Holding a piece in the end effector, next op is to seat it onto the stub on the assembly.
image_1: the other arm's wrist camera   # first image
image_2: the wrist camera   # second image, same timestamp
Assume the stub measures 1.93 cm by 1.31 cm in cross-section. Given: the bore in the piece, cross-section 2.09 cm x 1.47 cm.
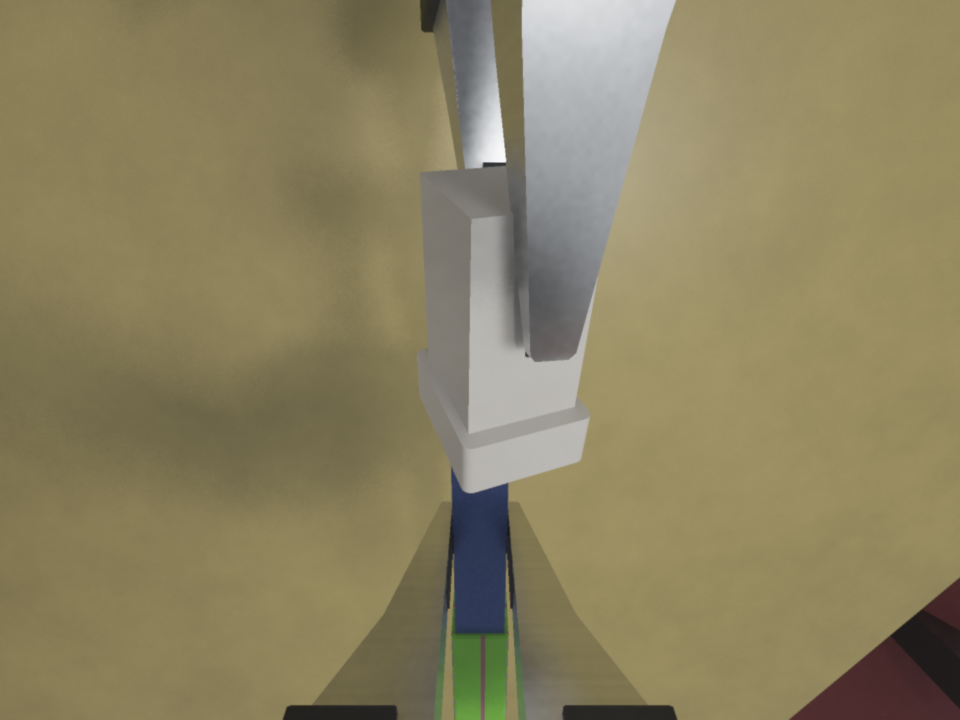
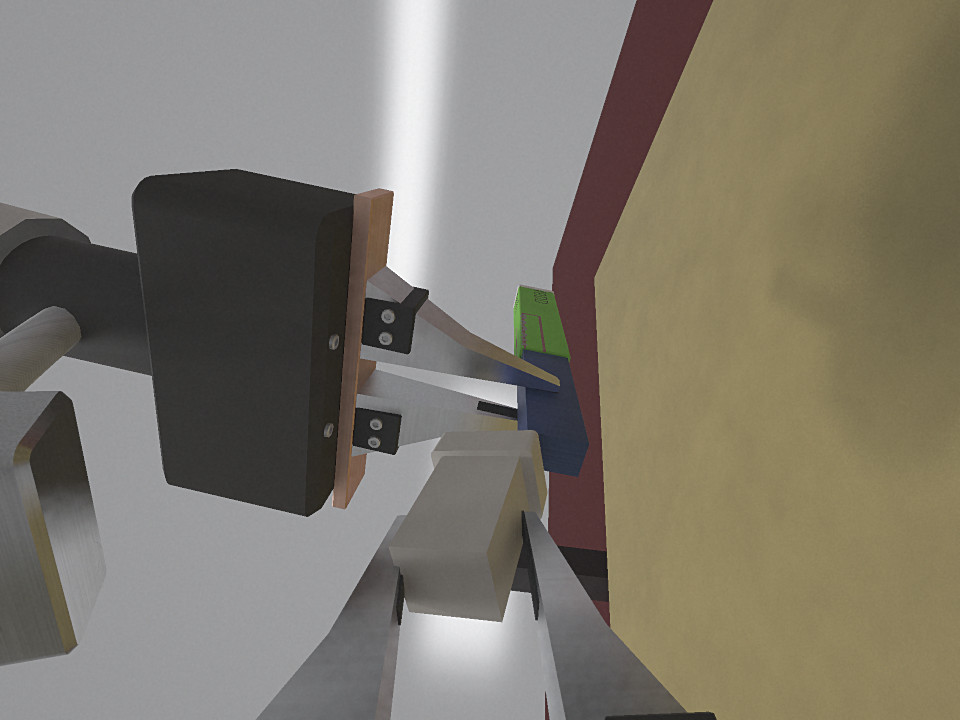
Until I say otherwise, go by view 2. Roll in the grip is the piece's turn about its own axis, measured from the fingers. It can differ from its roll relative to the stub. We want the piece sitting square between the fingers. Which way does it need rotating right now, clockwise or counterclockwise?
It needs rotating clockwise, by 11°.
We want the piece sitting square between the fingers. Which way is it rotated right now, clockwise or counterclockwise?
Right now it's rotated counterclockwise, by 11°.
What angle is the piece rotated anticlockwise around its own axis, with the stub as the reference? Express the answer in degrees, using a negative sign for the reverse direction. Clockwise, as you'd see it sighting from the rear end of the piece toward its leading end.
22
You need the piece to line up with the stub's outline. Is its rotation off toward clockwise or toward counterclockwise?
It's off toward counterclockwise.
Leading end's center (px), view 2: (495, 463)
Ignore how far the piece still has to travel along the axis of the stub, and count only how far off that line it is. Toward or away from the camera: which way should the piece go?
Away from the camera
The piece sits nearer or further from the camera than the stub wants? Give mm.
Nearer, 1.7 mm.
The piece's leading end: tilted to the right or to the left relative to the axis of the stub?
Right
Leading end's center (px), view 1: (494, 423)
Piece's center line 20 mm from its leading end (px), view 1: (499, 337)
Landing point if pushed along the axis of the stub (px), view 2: (495, 451)
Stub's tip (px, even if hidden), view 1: (479, 408)
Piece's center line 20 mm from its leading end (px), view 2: (476, 507)
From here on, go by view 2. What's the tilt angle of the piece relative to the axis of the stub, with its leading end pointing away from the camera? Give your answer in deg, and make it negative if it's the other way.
2
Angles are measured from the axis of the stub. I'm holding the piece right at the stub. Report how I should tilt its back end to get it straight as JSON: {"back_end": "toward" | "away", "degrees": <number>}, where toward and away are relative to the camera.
{"back_end": "away", "degrees": 2}
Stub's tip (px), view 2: (553, 454)
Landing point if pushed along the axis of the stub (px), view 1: (494, 450)
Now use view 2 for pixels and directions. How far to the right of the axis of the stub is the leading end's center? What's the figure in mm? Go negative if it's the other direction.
-17.8
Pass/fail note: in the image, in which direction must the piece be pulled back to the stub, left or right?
Right
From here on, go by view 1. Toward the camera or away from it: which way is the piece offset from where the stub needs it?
Toward
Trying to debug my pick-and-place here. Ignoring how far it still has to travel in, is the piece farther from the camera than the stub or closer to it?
Closer
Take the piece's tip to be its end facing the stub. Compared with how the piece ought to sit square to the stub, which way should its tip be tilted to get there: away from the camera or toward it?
Toward it
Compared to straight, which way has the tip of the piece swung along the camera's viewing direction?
Away from the camera
